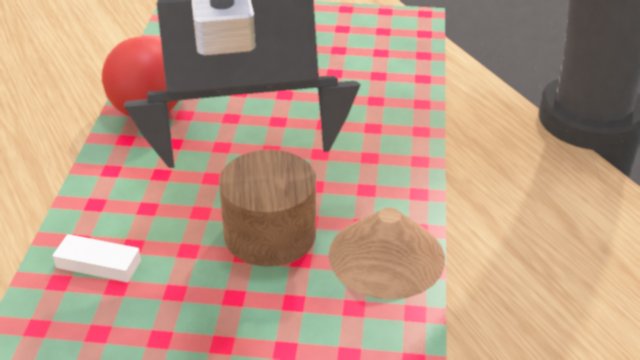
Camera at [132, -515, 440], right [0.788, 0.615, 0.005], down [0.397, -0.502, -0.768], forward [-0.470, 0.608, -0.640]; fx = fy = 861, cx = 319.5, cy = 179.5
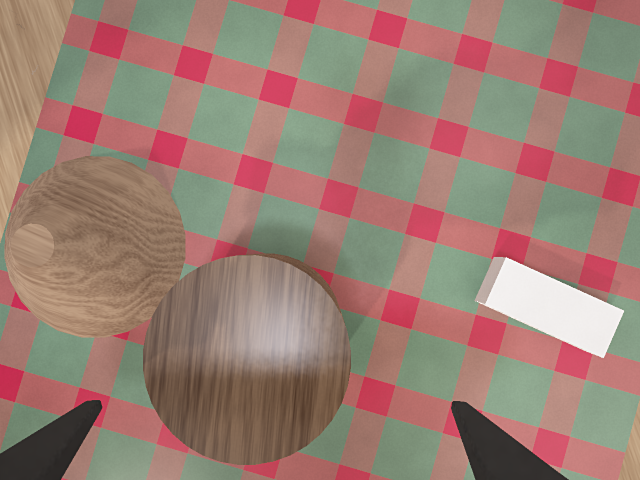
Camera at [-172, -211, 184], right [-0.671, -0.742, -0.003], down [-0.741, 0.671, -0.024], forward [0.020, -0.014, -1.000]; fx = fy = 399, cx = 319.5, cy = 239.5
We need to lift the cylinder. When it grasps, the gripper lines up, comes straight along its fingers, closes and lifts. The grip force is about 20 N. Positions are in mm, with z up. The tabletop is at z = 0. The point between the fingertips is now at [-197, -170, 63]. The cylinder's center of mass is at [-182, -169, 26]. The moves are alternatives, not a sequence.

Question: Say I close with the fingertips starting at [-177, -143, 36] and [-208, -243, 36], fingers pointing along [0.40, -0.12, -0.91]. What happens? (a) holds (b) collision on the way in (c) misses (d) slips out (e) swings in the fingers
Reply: b

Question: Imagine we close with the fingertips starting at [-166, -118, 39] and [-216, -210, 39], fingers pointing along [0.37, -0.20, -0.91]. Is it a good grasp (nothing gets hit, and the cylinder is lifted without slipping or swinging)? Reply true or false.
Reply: true

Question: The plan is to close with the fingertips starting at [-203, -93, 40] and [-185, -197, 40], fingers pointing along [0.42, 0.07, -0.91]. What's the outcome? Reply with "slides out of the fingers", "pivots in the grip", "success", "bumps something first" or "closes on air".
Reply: bumps something first

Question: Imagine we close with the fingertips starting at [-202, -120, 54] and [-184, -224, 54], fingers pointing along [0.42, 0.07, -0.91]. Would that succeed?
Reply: No.

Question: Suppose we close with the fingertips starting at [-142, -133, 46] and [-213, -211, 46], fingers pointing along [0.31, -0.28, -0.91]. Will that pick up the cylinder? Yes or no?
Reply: Yes

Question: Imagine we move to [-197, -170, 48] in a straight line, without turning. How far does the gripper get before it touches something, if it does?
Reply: All the way

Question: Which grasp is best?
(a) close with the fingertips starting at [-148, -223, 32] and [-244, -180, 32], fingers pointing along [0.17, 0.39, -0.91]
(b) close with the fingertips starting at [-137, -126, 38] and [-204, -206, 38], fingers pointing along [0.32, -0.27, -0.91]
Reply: (b)

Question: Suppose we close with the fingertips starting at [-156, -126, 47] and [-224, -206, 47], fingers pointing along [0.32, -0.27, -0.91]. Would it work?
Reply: Yes

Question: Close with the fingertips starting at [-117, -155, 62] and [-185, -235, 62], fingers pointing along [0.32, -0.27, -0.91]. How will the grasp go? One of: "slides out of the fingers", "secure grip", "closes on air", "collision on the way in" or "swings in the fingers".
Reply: closes on air

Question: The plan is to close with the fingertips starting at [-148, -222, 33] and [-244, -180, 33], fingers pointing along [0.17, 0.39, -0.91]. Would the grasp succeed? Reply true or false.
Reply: false

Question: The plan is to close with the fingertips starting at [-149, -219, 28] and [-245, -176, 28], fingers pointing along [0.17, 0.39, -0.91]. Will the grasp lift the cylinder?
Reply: No.

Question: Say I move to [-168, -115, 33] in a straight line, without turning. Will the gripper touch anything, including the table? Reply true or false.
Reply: true
